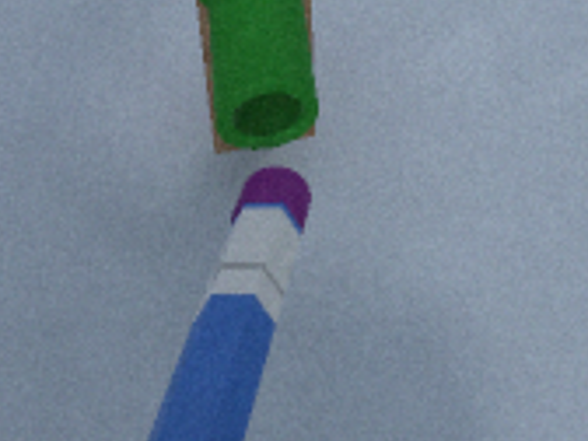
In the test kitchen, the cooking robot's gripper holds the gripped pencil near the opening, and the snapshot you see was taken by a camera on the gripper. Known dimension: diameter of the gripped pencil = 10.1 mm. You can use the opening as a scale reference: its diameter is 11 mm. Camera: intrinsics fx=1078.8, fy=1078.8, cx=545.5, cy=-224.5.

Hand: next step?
Swing the gripped pencil's back end 14 degrees to the right and 25 degrees further from the camera, pivoting on its leading end. Shift the gripped pencil 5.3 mm further from the camera. Then guide it straight in.
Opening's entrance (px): [268, 117]
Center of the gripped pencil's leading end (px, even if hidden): [277, 193]
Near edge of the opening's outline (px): [265, 96]
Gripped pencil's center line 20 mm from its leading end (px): [247, 283]
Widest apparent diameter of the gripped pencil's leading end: 56 px
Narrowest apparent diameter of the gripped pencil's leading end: 49 px
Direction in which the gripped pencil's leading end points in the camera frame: [-0.05, -0.20, 0.98]
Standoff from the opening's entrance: 17.4 mm
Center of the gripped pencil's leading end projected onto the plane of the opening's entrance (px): [267, 96]
